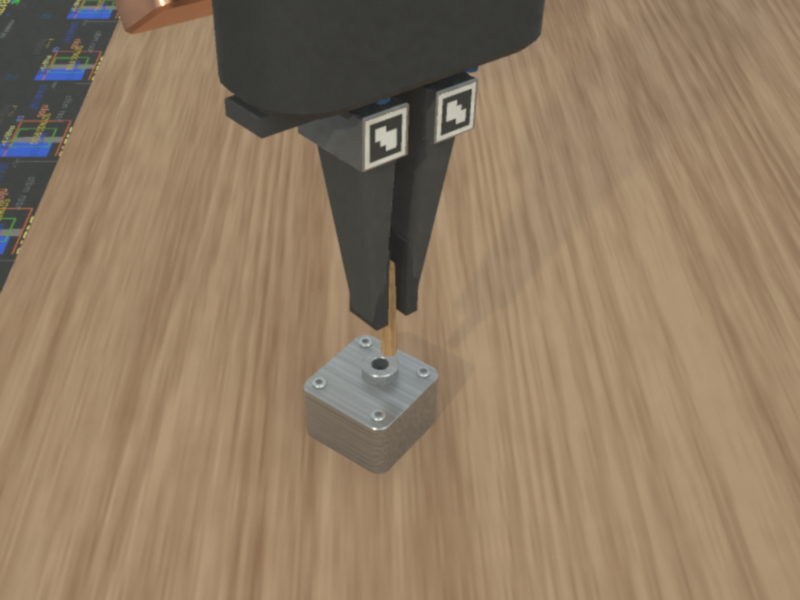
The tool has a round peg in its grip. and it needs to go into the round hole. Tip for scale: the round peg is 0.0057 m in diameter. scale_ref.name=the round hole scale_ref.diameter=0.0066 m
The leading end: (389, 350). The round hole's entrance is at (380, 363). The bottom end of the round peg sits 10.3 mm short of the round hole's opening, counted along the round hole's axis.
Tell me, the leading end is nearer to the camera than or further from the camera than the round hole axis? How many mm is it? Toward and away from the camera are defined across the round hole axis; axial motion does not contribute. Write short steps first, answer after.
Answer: Leading end at (389, 350), round hole at (380, 363)
Gap along the axis ≈ 10.3 mm
Pushed straight in, it lands at (388, 371)
Its miss has a component of 7.9 px nearer to the camera
Scale that way ≈ 1.88 px/mm
Offset = 7.9 / 1.88 = 4.2 mm
Answer: nearer, 4.2 mm
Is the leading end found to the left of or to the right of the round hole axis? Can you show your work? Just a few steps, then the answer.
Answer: Leading end at (389, 350), round hole at (380, 363)
Gap along the axis ≈ 10.3 mm
Pushed straight in, it lands at (388, 371)
Its miss has a component of 8.8 px to the right
Scale that way ≈ 2.71 px/mm
Offset = 8.8 / 2.71 = 3.2 mm
Answer: right
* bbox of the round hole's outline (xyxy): [371, 357, 389, 369]
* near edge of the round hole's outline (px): (380, 369)
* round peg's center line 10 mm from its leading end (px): (388, 332)
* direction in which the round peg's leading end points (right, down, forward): [0.02, 0.70, 0.72]
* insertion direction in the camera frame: [-0.01, 0.77, 0.64]
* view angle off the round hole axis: 46°
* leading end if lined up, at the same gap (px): (380, 342)
